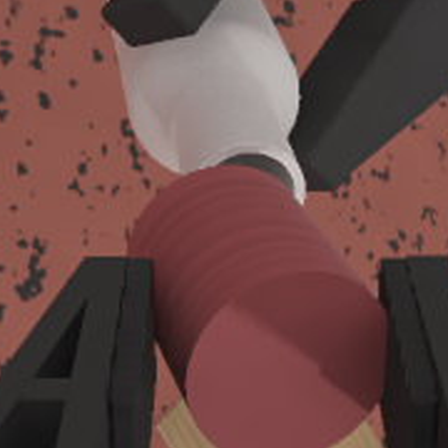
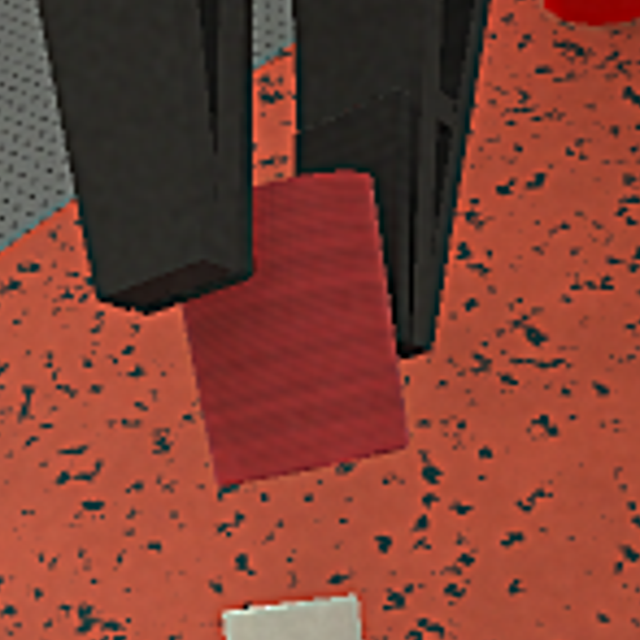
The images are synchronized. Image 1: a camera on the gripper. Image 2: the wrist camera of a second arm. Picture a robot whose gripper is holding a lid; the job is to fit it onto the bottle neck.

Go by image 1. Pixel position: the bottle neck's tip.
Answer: [247, 196]
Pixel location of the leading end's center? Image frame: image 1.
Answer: [217, 250]
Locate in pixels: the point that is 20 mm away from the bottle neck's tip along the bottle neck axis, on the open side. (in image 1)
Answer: [278, 286]
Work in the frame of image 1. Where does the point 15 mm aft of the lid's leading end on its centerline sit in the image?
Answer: [261, 320]
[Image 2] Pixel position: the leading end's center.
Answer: [312, 467]
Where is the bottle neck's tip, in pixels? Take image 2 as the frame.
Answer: [289, 603]
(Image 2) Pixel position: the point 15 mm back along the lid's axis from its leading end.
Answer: [285, 307]
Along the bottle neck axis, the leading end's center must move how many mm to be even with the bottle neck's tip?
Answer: 13 mm
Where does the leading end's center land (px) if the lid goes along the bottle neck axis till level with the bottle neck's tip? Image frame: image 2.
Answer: [327, 598]
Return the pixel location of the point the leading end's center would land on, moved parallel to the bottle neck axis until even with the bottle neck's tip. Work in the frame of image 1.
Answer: [201, 193]
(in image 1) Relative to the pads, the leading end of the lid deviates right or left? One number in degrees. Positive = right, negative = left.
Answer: -17
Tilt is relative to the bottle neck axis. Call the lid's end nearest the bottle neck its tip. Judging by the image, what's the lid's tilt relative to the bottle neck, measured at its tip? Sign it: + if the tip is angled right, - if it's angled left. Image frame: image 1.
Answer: -9°
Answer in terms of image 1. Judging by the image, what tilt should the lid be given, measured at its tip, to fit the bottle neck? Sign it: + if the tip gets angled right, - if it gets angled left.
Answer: 9°
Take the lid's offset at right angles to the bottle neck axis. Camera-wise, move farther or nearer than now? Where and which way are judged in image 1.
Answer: Farther
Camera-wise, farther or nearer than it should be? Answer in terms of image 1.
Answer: Nearer
